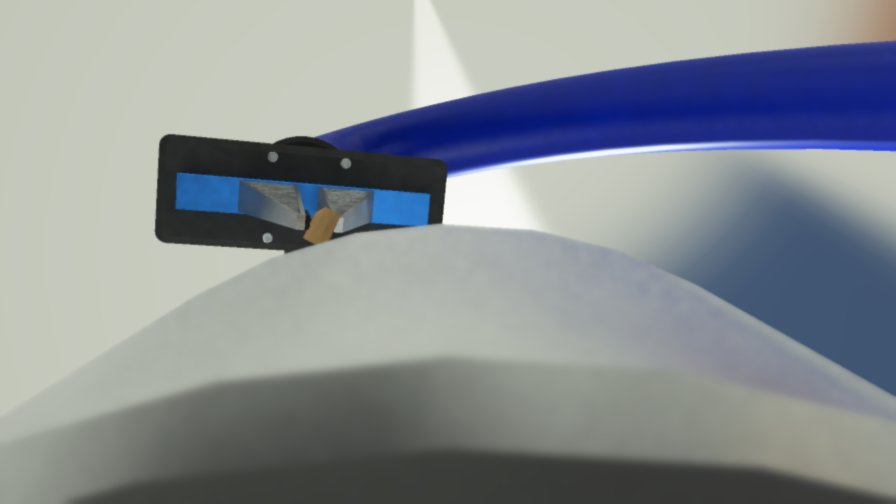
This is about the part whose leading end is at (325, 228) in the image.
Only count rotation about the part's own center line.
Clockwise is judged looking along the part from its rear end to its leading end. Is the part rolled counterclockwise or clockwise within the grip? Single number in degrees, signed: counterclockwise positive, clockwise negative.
22
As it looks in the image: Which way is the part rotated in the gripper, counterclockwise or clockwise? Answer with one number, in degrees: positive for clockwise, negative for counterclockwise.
22
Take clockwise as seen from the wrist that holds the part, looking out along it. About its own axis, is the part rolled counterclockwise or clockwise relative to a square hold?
counterclockwise
